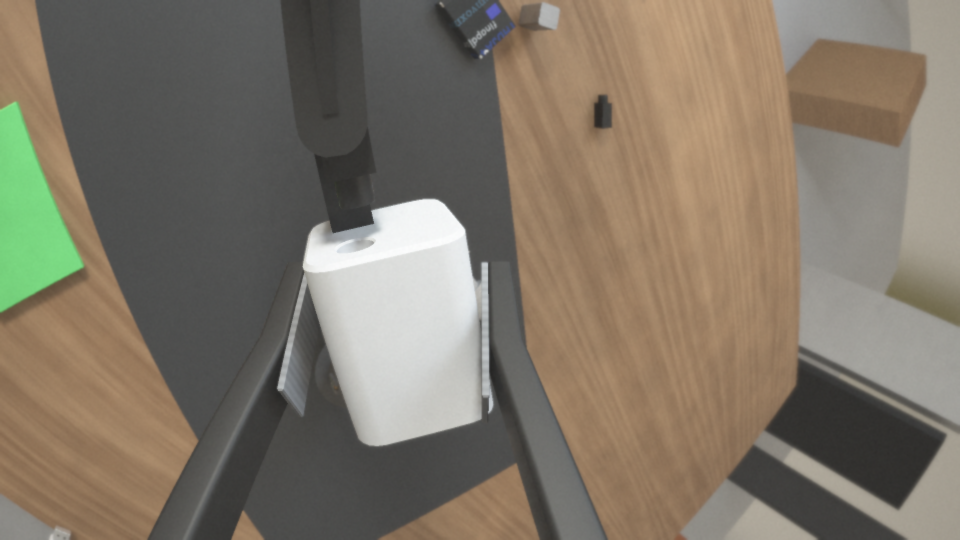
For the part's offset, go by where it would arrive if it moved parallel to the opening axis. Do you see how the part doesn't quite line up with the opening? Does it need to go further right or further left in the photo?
It needs to go further left.

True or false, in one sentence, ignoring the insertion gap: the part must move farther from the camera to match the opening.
False, it must not move farther from the camera.

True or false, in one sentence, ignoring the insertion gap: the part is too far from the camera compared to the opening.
True, it is too far from the camera.
